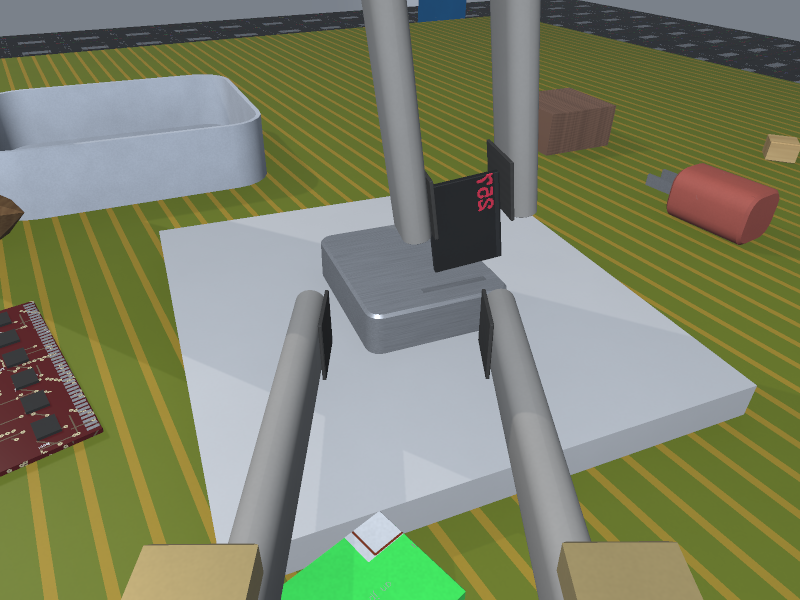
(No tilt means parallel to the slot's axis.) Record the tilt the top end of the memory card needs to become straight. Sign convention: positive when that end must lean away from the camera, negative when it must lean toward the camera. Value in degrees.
5°

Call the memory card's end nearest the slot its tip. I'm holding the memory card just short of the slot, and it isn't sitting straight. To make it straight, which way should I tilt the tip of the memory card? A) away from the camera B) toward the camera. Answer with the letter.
B

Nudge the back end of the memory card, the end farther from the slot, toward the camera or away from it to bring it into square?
Away from it

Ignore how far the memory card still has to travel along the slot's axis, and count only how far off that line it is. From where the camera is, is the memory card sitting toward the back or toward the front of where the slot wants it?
back

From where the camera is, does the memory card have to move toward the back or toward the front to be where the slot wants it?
front

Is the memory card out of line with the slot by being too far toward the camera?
No

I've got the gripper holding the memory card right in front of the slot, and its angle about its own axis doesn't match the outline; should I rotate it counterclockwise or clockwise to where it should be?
Rotate it 8° counterclockwise.

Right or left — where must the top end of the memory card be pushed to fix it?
It must be pushed to the right.

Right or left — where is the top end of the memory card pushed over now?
It is pushed over to the left.

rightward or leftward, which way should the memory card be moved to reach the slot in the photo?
leftward

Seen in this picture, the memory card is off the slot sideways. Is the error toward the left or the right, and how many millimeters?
Toward the right, 4.0 mm
